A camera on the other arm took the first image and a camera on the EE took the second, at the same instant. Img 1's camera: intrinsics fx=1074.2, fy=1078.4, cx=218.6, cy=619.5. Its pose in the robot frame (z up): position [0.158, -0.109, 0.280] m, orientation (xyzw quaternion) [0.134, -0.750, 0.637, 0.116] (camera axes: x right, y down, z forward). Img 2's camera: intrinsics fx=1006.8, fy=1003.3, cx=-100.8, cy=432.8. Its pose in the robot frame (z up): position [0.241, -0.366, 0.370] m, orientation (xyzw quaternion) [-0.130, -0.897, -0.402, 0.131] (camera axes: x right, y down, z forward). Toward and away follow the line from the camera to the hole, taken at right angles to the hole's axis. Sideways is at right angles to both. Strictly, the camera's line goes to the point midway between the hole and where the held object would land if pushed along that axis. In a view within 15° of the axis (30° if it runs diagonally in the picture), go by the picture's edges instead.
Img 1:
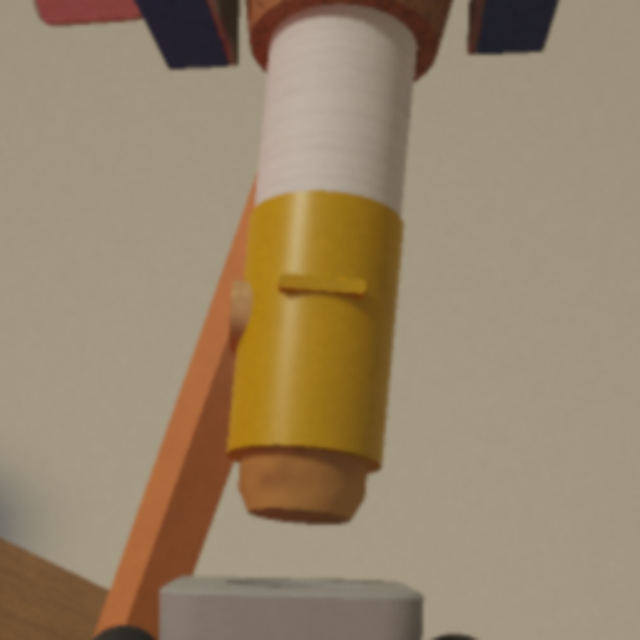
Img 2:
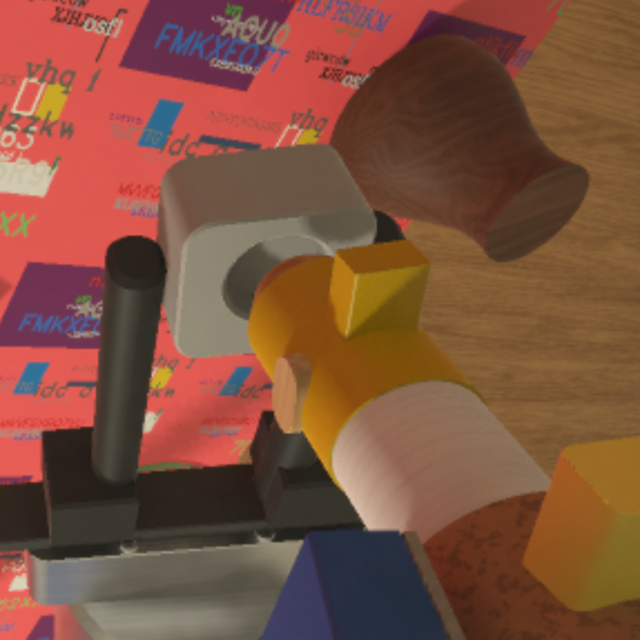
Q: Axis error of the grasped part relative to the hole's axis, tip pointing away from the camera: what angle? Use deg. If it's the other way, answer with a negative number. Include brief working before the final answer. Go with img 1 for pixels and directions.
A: If it were straight, the grasped part would be seen about 90° from end-on
It's seen about 98° from end-on
Its back end leans 98 - 90 = 8° away from the camera, so its tip points towards the camera
Answer: -8

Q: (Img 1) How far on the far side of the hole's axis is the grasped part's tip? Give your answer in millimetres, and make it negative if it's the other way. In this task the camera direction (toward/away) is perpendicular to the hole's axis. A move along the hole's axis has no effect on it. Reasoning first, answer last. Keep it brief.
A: Img 1: tip at (299, 516), hole at (297, 583)
Img 2: tip at (296, 292), hole at (278, 280)
Let g be the gap along the axis, d the offset away from img 1's camera, and s the offset to the right in img 1
s ≈ 0.0 mm
In img 1 it looks 8.7 mm out along the axis: 1.0 g + 0.06 d = 8.7
In img 2 it looks 3.0 mm out along the axis: 0.67 g - 0.67 d + 0.32 s = 3.0
Solving: g = 8.5 mm, d = 4.0 mm
Answer: 4.0
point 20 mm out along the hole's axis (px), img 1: (301, 424)
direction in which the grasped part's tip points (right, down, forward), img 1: [-0.10, 0.99, -0.04]
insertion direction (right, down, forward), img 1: [-0.02, 1.00, 0.09]
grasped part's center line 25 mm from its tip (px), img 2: (362, 381)
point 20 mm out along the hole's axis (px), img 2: (313, 359)
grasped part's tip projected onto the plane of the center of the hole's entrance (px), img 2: (282, 260)
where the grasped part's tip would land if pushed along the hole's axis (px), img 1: (297, 581)
